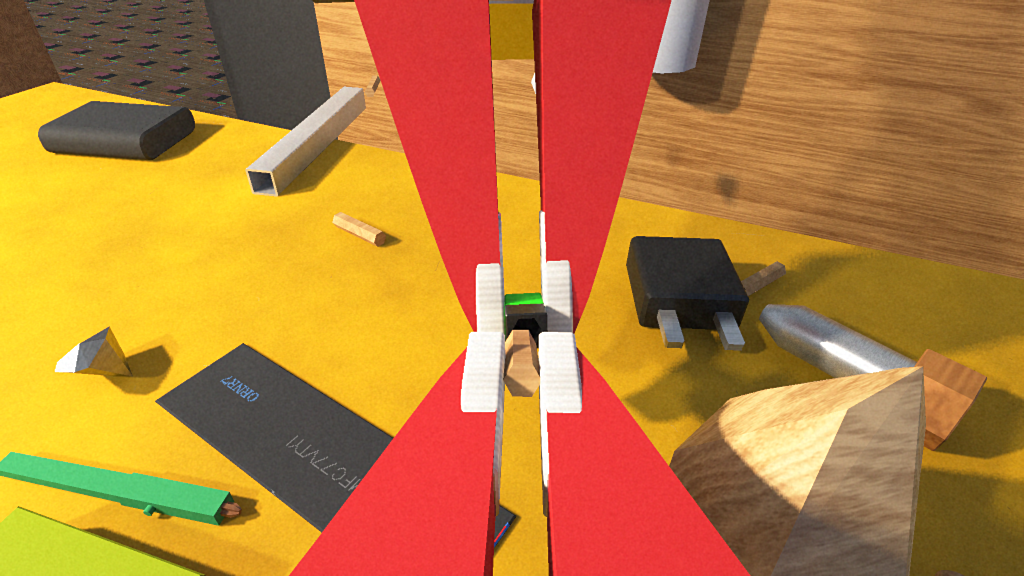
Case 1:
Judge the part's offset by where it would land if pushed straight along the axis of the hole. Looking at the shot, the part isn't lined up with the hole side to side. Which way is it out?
Left

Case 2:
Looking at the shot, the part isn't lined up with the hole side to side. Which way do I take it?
Right

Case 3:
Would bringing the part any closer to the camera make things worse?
No

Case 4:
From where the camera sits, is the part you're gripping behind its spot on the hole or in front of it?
Behind

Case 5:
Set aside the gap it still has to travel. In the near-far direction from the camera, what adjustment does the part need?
Move it nearer the camera.

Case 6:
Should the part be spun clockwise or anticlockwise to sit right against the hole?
anticlockwise

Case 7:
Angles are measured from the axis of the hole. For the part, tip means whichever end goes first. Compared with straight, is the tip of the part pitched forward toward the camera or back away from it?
The tip is pitched back away from the camera.

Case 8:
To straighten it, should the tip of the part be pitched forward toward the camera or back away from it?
The tip should be pitched forward toward the camera.

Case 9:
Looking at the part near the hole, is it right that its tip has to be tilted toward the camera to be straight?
Yes
